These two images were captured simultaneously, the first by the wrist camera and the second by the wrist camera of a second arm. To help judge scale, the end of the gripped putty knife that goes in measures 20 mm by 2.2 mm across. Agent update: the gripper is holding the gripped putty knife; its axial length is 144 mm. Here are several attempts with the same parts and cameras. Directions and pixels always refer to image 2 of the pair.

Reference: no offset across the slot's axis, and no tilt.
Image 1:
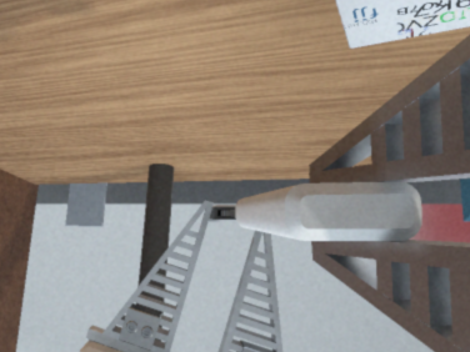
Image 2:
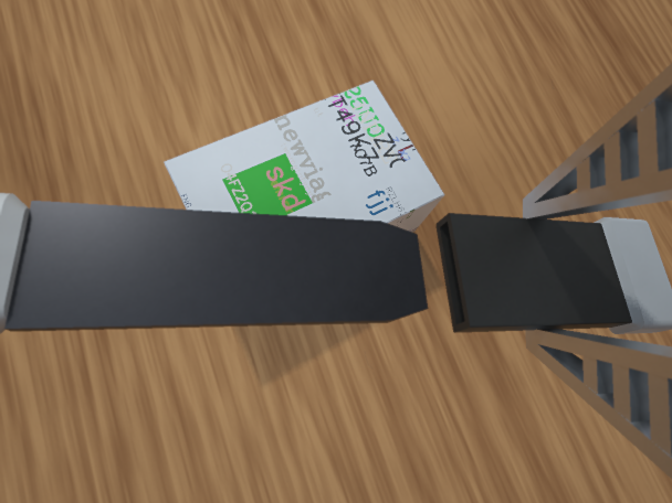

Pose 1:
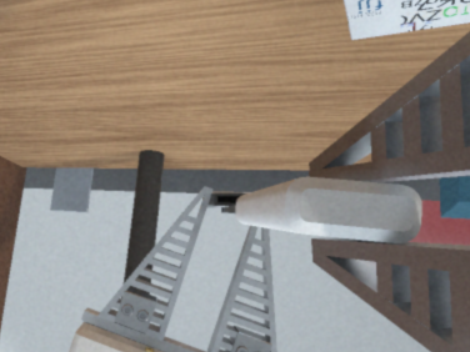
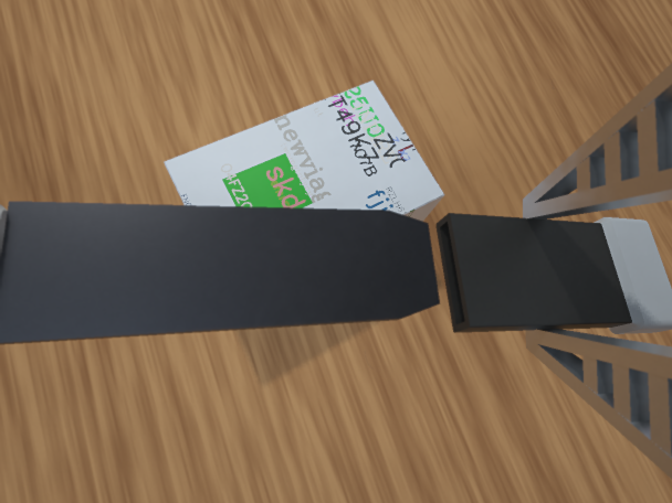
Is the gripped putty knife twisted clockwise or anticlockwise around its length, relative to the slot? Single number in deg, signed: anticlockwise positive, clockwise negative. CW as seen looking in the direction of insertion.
-4
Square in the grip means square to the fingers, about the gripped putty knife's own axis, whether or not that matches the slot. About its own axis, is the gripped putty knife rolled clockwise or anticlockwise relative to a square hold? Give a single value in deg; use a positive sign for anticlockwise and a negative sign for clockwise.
-6
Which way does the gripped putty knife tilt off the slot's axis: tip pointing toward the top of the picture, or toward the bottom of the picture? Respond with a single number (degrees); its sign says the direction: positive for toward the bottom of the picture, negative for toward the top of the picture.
-2
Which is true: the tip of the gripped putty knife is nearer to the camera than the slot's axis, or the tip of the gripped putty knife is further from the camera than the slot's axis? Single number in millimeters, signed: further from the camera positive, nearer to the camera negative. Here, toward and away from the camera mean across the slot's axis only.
-5.5
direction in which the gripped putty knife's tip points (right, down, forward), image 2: [0.95, 0.00, 0.30]

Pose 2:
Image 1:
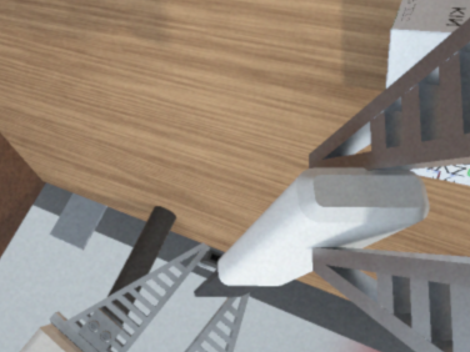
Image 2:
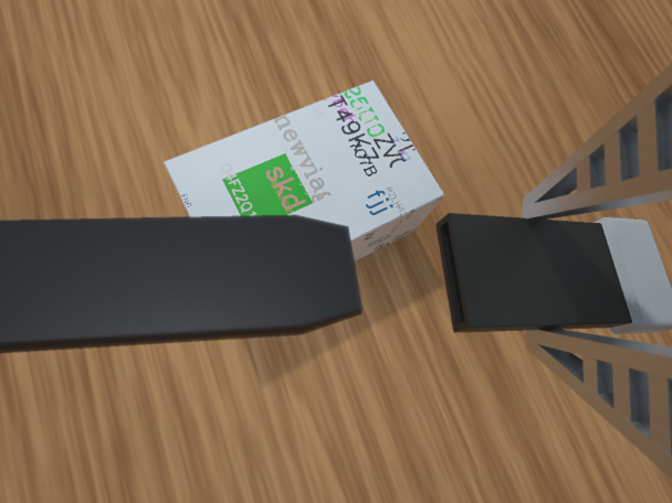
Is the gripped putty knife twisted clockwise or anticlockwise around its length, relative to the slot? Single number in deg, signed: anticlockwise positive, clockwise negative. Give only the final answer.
22
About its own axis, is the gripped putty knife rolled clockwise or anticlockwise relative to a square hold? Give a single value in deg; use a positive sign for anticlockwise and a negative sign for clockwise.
-1
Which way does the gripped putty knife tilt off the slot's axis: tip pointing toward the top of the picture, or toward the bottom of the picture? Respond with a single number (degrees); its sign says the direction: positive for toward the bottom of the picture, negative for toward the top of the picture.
-3
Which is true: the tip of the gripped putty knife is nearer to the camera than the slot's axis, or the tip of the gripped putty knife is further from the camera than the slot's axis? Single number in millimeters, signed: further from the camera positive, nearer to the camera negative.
-18.4
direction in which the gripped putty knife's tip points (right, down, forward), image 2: [0.99, -0.03, 0.15]

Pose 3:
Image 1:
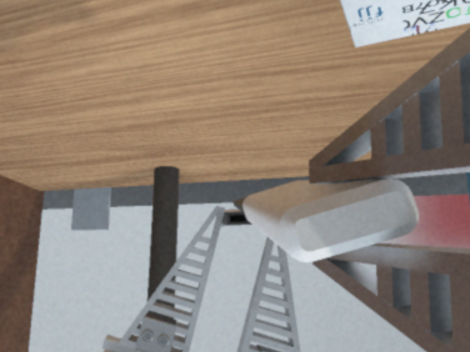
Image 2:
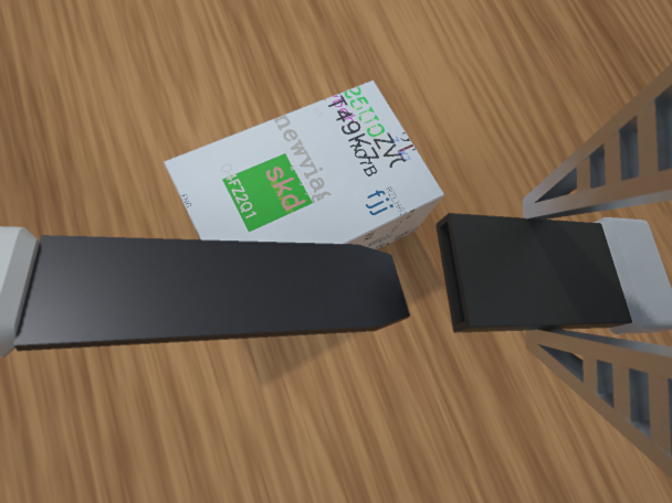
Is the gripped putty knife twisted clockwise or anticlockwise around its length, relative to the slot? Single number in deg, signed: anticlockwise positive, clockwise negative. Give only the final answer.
15
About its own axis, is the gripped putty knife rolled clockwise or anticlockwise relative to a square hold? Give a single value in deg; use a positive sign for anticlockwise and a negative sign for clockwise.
17
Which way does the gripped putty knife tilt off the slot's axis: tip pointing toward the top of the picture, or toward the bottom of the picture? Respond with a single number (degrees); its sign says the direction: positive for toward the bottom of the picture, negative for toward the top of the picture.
-1
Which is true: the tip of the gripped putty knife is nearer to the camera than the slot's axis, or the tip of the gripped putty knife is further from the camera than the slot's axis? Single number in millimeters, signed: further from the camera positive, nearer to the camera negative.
9.4
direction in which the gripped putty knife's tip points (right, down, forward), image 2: [0.92, 0.03, 0.38]

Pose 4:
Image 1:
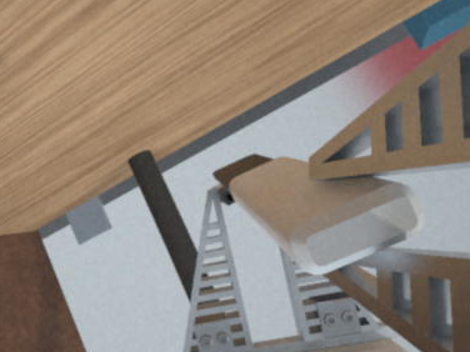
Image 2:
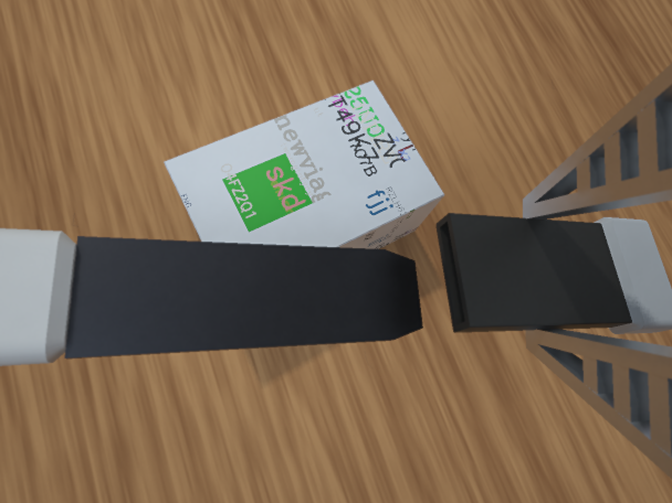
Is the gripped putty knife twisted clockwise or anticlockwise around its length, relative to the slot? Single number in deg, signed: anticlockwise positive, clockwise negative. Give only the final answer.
-5
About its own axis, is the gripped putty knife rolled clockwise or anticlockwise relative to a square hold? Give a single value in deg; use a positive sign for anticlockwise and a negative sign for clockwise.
24
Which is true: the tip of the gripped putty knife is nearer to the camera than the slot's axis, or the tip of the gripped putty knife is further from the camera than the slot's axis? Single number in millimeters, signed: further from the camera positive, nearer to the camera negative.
11.9
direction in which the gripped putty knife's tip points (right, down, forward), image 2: [0.91, 0.04, 0.41]

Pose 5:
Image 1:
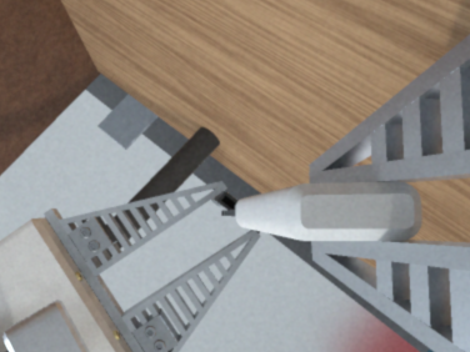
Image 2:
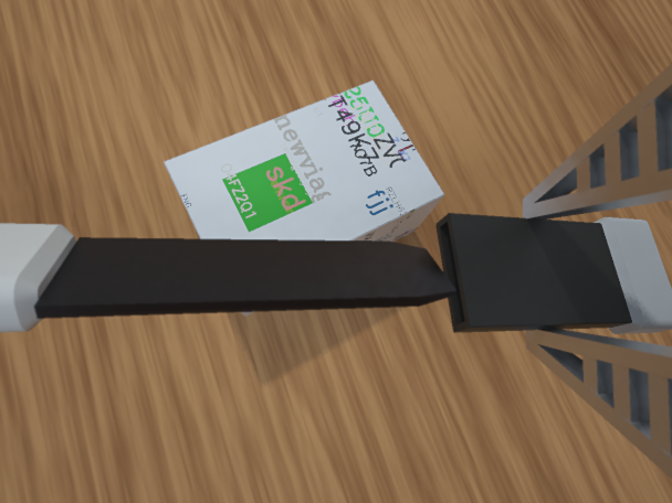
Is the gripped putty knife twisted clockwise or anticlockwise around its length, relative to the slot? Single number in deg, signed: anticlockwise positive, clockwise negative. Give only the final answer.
39
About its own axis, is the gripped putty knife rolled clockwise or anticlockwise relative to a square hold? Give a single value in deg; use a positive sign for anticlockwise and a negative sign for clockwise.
0
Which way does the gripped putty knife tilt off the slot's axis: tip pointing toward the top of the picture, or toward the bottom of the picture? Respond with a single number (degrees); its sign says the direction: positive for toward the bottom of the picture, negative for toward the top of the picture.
-1
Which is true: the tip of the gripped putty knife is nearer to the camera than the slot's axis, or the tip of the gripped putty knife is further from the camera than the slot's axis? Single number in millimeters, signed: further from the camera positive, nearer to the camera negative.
-0.2
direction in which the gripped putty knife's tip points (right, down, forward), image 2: [0.96, 0.01, 0.26]
